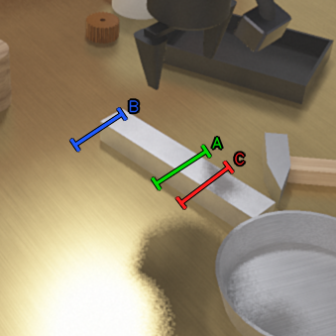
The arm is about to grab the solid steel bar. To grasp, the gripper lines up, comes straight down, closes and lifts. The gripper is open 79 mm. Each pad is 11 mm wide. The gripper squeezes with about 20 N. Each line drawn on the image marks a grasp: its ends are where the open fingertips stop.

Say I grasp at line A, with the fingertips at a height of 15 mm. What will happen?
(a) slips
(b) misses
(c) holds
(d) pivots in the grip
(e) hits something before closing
c
